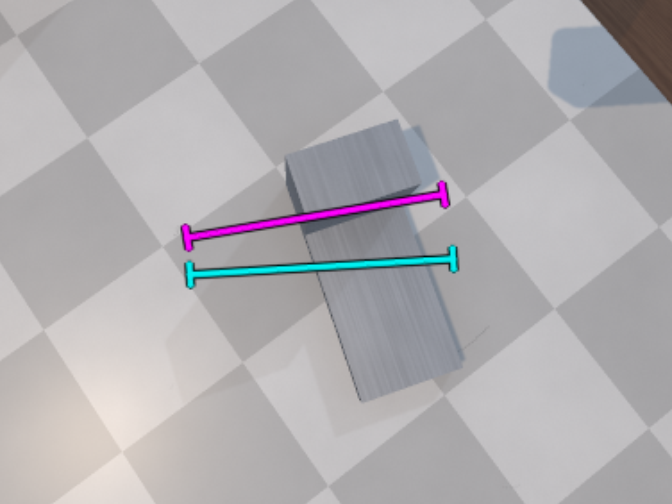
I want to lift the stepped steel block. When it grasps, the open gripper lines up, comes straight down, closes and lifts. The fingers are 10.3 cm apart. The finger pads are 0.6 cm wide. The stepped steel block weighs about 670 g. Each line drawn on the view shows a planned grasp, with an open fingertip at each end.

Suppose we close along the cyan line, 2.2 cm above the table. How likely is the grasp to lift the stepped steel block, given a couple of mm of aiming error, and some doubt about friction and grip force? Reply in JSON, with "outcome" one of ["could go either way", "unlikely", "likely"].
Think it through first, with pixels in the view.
Open fingertips: [190, 274] and [453, 258]
Way in: clear.
Between the pads: nothing. They close 1.1 cm to the side of it.
Answer: {"outcome": "unlikely"}
